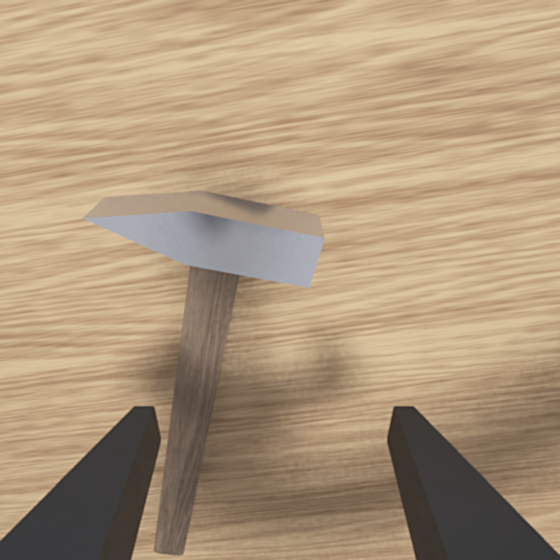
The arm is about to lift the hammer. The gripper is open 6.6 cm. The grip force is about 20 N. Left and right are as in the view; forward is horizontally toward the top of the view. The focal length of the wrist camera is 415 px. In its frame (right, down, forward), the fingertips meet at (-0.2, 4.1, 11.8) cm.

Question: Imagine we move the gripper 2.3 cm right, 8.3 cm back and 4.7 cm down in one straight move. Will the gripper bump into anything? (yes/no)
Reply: no

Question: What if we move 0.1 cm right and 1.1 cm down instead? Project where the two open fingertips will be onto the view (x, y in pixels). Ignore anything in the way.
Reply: (169, 394) and (385, 394)

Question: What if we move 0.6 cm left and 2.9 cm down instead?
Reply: (161, 353) and (352, 353)
